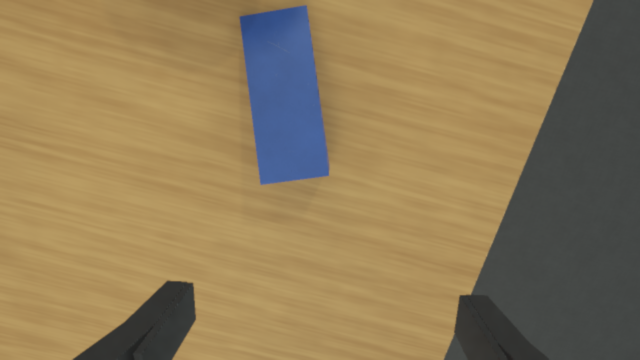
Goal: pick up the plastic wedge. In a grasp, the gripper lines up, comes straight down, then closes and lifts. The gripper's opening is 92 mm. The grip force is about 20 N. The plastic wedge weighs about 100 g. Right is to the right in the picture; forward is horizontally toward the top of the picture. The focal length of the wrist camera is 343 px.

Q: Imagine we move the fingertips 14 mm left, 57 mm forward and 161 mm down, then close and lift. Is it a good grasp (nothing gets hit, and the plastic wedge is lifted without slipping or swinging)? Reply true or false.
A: true

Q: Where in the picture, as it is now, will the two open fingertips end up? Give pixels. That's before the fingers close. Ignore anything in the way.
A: (251, 111) and (371, 115)

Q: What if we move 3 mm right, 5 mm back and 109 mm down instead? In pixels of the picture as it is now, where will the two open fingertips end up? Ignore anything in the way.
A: (263, 211) and (401, 216)

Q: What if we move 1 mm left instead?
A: (193, 300) and (454, 313)

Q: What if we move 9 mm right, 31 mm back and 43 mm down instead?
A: (251, 304) and (437, 313)

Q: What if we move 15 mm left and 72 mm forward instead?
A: (124, 92) and (428, 101)

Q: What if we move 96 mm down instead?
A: (254, 210) and (402, 216)

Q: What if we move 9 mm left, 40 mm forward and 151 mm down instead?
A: (256, 134) and (379, 139)

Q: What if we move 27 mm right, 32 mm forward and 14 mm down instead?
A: (275, 204) and (527, 214)
